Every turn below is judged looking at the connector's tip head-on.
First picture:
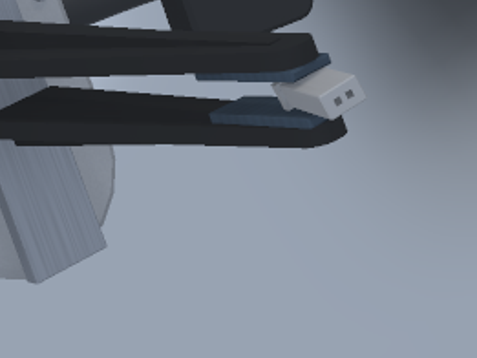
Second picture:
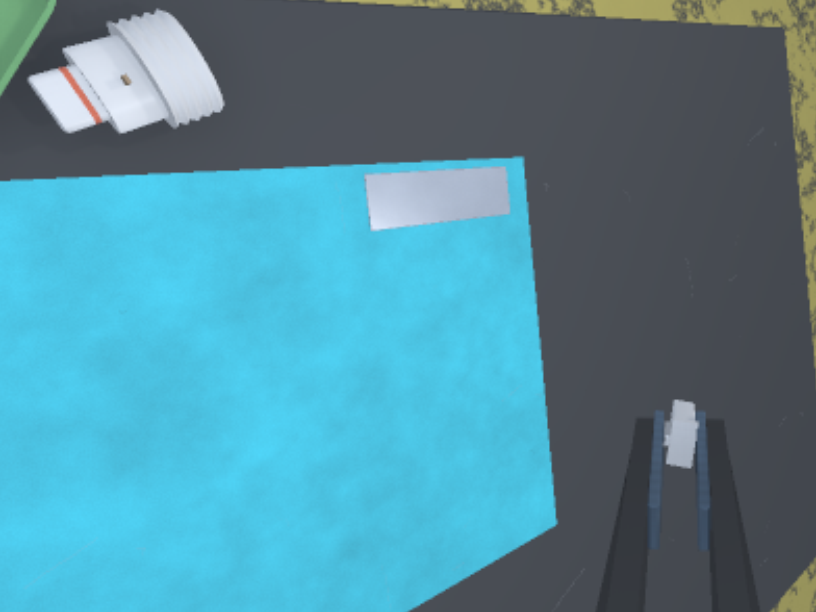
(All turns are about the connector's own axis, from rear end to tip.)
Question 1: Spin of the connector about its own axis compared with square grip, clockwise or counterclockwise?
Counterclockwise
